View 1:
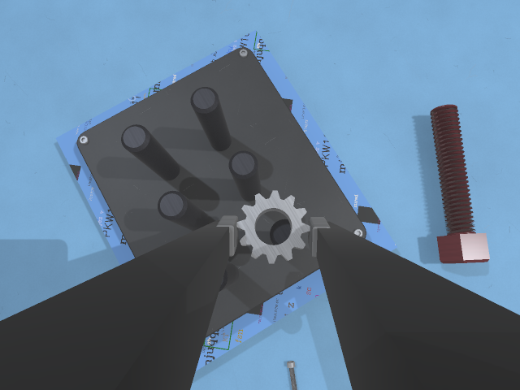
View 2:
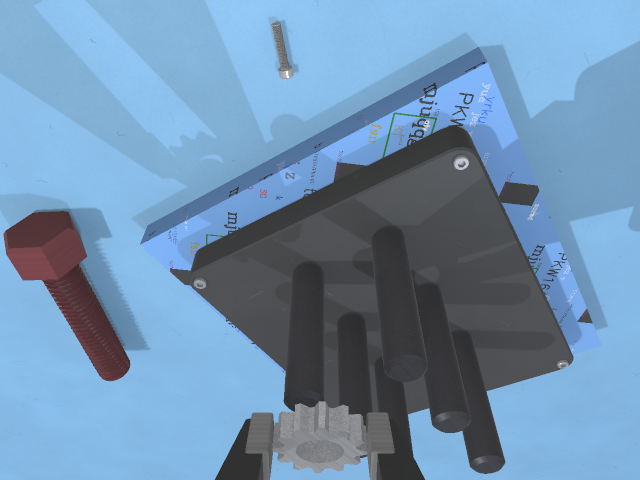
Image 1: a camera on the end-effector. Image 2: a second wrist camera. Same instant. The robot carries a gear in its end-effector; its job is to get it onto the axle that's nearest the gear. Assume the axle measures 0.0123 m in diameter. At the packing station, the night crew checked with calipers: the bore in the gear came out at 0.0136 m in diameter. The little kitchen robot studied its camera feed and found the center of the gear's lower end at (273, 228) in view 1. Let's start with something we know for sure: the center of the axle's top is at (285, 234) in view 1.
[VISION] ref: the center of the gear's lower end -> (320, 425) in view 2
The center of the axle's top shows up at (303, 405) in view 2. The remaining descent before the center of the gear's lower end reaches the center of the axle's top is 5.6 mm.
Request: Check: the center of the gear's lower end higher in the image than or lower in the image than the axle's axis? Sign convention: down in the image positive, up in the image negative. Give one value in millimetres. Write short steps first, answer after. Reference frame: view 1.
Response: Leading end at (273, 228), axle at (285, 234)
Gap along the axis ≈ 5.6 mm
Pushed straight on, it lands at (272, 229)
Its miss has a component of 4.1 px up in the image
Scale that way ≈ 2.5 px/mm
Offset = 4.1 / 2.5 = 1.6 mm
=> -1.6

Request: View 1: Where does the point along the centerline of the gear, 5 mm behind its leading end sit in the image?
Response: (273, 227)

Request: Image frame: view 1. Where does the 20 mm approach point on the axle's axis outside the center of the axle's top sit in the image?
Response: (287, 229)

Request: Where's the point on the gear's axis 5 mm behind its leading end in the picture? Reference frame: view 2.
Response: (319, 442)

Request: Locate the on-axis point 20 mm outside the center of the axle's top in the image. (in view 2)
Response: (301, 472)

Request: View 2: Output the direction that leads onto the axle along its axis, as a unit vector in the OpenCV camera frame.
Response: [0.01, -0.66, 0.75]

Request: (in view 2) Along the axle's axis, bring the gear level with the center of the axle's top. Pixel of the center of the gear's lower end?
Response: (320, 408)
